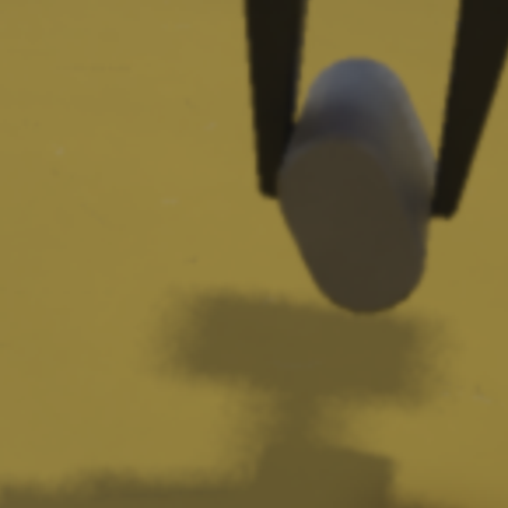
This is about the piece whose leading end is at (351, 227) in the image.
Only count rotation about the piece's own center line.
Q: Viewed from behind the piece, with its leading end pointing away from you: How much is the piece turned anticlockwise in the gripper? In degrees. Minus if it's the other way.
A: -31
